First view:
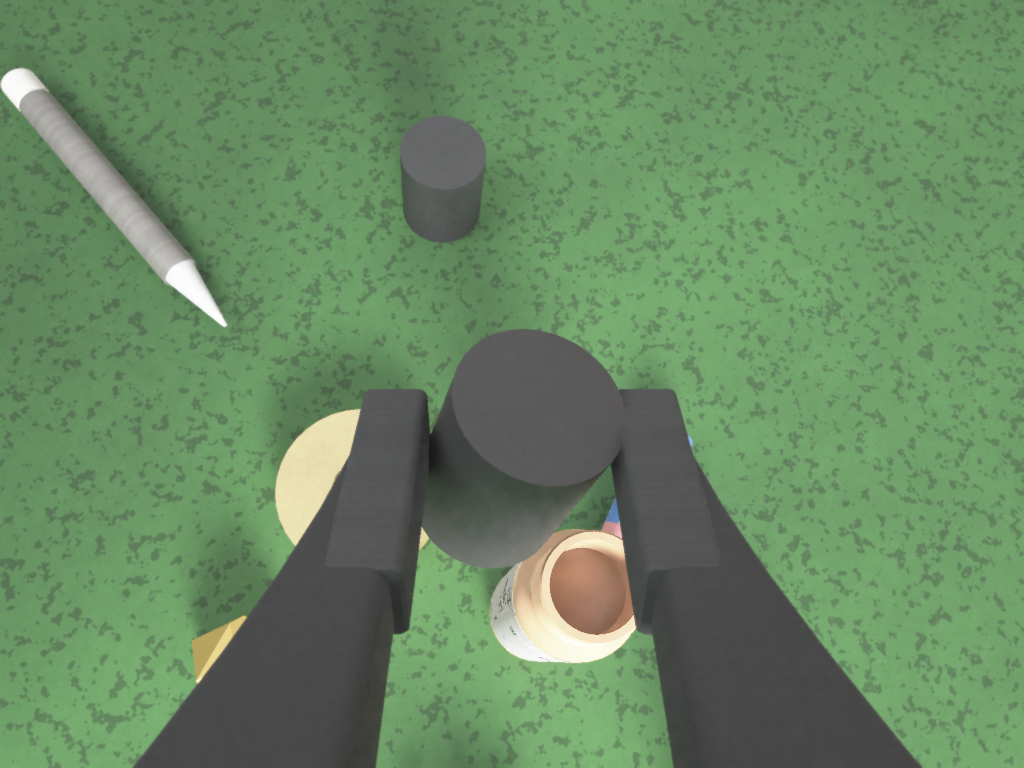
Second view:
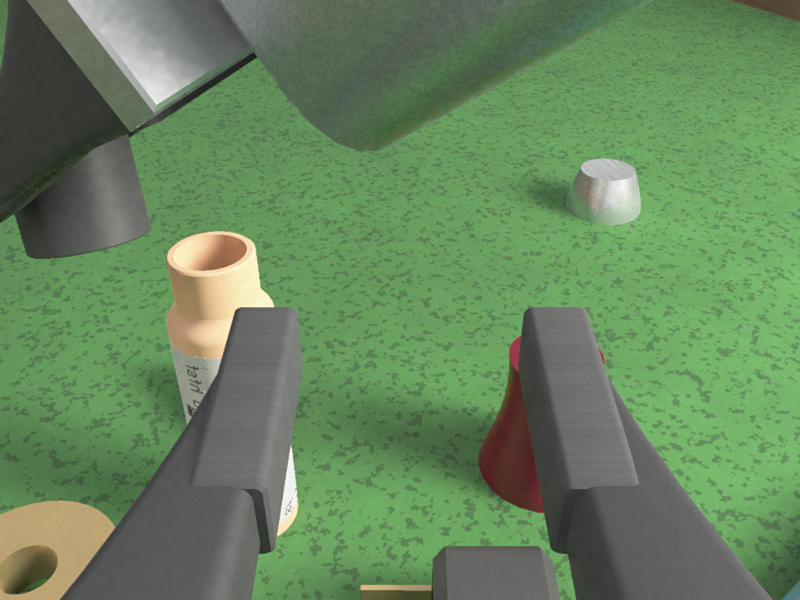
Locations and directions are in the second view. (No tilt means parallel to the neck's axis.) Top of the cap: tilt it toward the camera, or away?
Toward
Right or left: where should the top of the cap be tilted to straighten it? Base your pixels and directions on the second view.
right
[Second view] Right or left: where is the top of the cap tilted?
left
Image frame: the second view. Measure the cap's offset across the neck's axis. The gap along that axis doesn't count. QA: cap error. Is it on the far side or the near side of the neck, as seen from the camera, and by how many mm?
Near side, 4.4 mm
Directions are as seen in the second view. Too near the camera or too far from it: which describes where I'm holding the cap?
Too near the camera.
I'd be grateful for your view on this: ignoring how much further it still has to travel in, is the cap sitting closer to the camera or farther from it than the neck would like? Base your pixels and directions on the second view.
closer
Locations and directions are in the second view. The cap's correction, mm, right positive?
24.2 mm
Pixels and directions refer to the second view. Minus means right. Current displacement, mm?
24.2 mm
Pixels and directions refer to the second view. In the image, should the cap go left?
No
